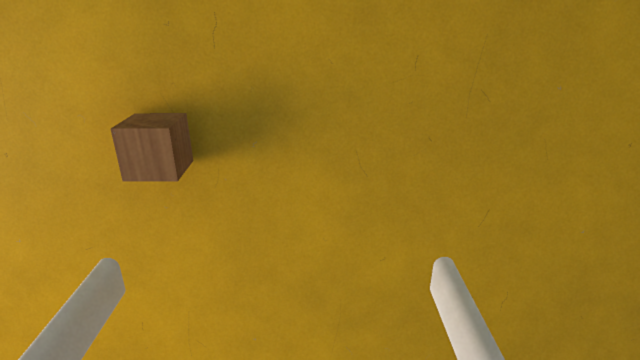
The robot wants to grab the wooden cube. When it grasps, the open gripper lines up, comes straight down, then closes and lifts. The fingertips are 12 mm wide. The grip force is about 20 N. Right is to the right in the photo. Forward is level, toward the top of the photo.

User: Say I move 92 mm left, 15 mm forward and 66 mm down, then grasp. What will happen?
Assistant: A finger hits the wooden cube on the way in.
